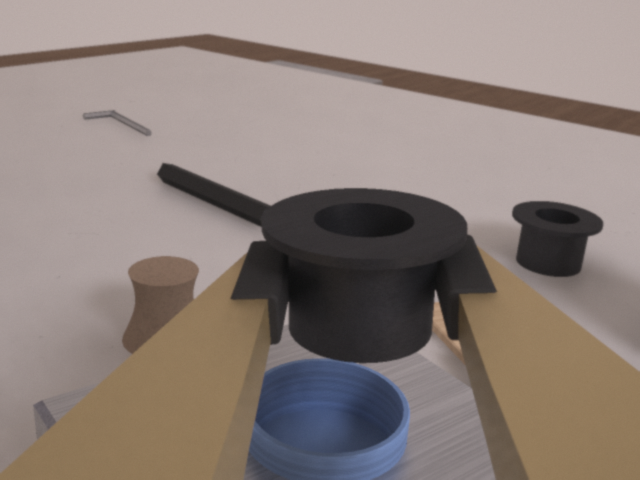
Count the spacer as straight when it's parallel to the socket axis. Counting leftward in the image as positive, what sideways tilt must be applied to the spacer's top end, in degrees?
-3°
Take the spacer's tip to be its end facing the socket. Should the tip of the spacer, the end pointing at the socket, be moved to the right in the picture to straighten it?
No
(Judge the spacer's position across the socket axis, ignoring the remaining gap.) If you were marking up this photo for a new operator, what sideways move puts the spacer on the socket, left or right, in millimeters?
Left, 5.9 mm
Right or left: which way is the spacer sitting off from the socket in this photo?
right
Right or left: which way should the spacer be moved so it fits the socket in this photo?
left
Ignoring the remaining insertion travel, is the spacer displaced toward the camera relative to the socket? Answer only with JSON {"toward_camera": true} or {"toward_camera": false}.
{"toward_camera": true}
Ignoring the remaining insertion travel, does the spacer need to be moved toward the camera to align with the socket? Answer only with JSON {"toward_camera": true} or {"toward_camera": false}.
{"toward_camera": false}
